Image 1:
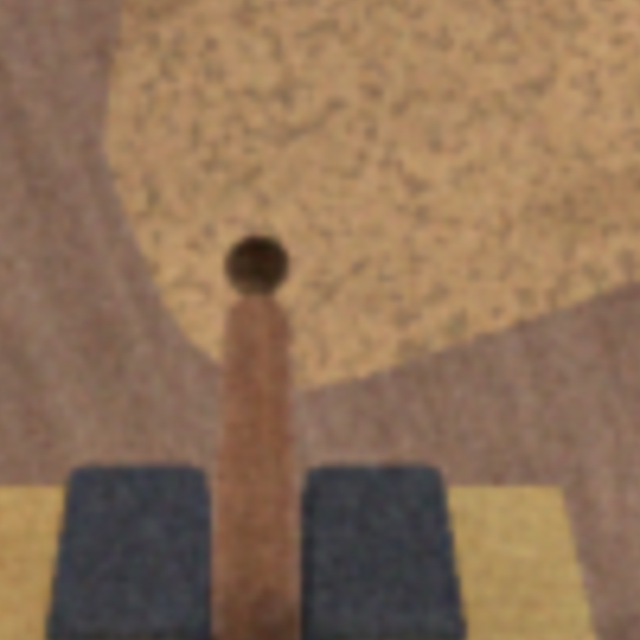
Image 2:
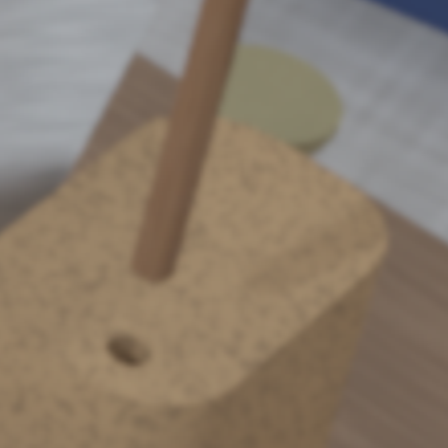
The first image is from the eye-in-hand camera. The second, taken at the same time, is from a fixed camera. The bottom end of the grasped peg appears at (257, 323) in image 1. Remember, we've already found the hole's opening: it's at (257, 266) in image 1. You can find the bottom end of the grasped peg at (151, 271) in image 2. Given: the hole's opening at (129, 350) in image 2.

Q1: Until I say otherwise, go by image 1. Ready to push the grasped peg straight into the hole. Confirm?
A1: Yes. It's lined up and straight, so push it straight in.
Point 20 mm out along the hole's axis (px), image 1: (257, 368)
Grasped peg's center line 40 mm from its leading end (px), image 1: (256, 574)
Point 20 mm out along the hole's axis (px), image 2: (167, 211)
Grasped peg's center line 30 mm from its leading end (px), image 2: (210, 58)
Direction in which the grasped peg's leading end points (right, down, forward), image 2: [-0.17, 0.86, 0.47]
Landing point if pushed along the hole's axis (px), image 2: (129, 351)
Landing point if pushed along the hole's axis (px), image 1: (257, 267)

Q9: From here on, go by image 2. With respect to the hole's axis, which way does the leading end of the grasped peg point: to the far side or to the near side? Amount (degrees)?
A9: 0 degrees
